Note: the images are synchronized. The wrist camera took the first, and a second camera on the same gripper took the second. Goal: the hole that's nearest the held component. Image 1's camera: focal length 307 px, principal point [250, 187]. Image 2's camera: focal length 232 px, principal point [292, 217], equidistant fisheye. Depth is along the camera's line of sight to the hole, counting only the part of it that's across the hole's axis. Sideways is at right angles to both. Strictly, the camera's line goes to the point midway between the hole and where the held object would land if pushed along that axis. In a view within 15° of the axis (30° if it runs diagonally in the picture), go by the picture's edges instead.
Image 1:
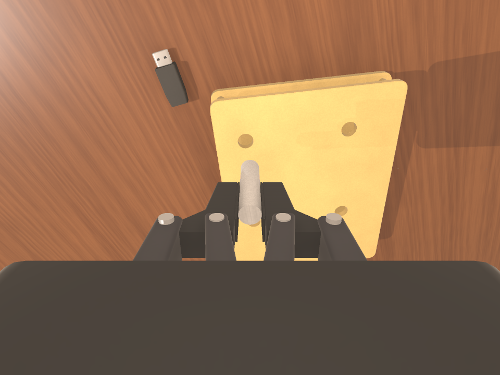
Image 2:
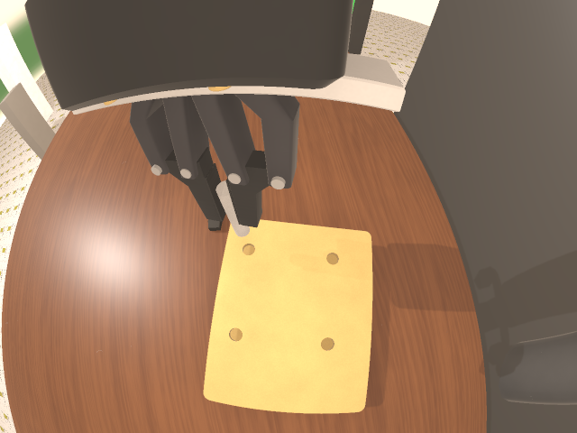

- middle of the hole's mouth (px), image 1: [245, 141]
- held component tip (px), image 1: [250, 168]
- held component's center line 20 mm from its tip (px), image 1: [250, 190]
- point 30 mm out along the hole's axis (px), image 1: [250, 168]
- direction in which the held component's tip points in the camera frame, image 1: [0.00, -0.50, 0.87]
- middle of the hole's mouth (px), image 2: [248, 249]
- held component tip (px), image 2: [242, 230]
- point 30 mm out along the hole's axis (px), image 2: [242, 231]
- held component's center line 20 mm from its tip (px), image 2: [234, 210]
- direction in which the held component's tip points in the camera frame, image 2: [0.01, 0.52, 0.86]
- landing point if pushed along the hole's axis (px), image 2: [248, 248]
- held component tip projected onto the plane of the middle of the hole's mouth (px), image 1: [245, 140]
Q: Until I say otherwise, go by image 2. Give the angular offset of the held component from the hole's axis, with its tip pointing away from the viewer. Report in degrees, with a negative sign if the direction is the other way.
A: -5
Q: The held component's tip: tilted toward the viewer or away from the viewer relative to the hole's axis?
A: toward
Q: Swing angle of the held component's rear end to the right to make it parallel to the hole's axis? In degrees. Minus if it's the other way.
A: 2
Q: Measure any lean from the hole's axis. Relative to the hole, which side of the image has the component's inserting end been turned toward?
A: Right
